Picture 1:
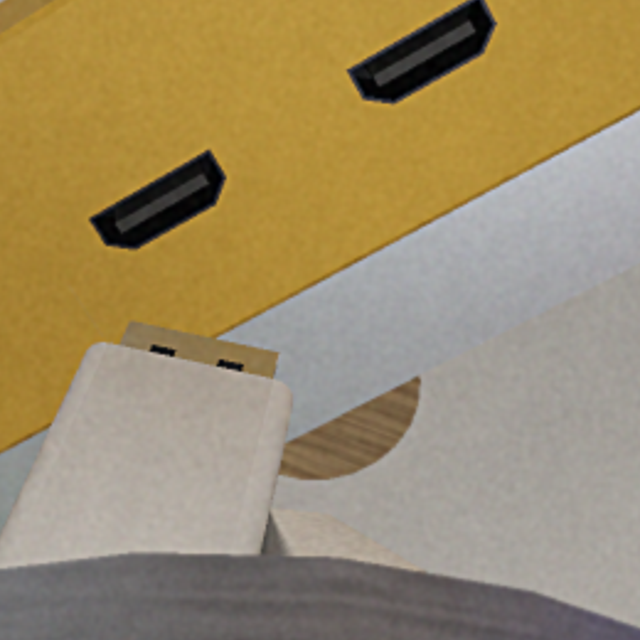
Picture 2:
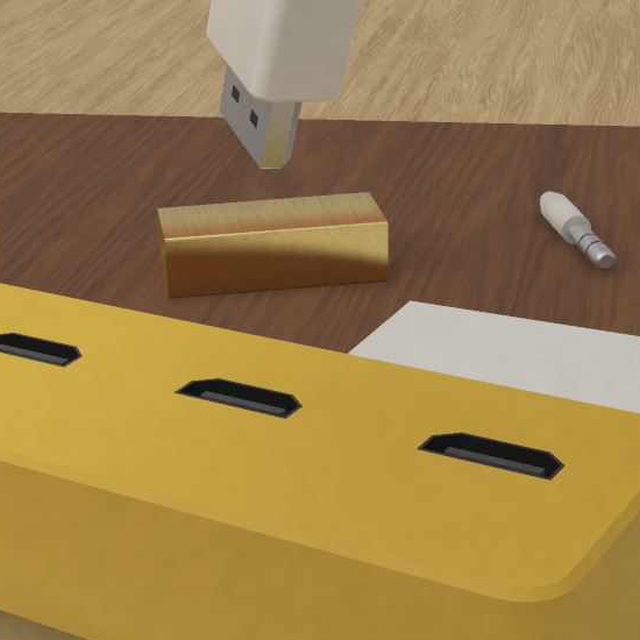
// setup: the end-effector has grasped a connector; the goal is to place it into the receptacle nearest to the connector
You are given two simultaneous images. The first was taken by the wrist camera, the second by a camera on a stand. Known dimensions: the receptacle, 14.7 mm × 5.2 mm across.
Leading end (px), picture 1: (200, 355)
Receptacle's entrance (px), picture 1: (161, 205)
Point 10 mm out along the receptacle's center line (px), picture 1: (166, 237)
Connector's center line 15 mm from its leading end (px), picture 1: (170, 444)
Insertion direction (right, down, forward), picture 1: [0.06, -0.38, 0.92]
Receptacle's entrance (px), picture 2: (242, 396)
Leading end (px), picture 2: (256, 140)
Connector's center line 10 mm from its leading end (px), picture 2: (272, 59)
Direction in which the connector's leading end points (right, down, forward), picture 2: [-0.14, 0.83, 0.54]
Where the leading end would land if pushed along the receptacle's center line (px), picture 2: (265, 382)
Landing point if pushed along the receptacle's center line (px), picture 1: (180, 241)
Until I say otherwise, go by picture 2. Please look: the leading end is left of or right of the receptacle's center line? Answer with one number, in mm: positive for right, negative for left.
3
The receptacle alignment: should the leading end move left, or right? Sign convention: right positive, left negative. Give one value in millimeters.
-3
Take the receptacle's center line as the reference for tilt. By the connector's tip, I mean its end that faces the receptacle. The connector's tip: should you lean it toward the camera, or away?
toward
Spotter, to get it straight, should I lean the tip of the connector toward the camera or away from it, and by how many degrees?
Toward the camera, 10°
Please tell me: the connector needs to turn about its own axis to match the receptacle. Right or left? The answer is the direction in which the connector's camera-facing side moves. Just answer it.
Right
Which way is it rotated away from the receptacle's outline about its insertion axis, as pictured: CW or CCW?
CW
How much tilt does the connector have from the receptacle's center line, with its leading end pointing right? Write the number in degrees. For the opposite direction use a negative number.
-12
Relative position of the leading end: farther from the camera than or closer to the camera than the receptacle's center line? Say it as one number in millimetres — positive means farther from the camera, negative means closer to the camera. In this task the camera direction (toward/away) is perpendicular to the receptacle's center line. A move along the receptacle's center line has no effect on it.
4
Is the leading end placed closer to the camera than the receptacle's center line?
No
